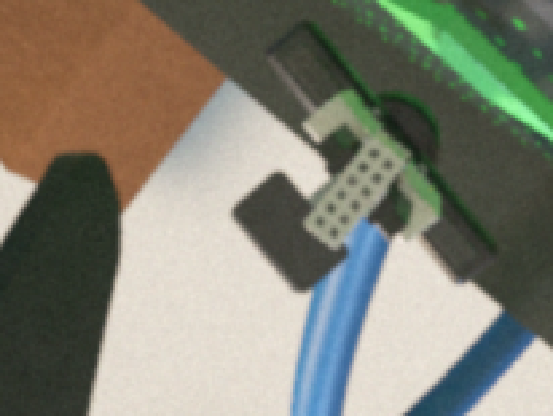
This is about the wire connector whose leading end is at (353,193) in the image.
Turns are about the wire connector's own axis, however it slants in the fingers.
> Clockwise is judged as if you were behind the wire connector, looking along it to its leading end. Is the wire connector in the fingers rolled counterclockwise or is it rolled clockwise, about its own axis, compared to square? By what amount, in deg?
12 degrees clockwise
